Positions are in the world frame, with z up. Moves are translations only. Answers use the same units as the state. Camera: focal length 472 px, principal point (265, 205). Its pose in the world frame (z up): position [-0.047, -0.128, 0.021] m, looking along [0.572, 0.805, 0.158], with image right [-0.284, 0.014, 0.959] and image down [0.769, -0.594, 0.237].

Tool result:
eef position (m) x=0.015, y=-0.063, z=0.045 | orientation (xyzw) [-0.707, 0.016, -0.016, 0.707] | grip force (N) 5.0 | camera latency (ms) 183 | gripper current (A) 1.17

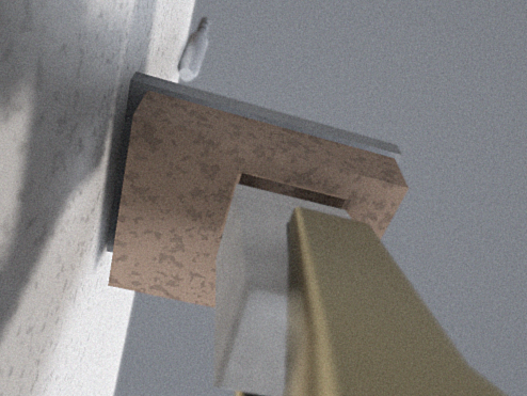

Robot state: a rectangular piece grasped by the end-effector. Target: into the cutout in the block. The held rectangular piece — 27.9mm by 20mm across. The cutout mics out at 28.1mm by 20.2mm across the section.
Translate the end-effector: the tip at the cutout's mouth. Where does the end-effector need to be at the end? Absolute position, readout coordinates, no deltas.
x=0.017, y=-0.055, z=0.046
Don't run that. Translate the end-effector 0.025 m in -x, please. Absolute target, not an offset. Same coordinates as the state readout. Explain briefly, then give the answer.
Now at x=0.015, y=-0.063, z=0.045
Move by x=-0.025, y=0.000, z=0.000
x: 0.015 - 0.025 = -0.010
y: -0.063 + 0.000 = -0.063
z: 0.045 + 0.000 = 0.045
=> x=-0.010, y=-0.063, z=0.045
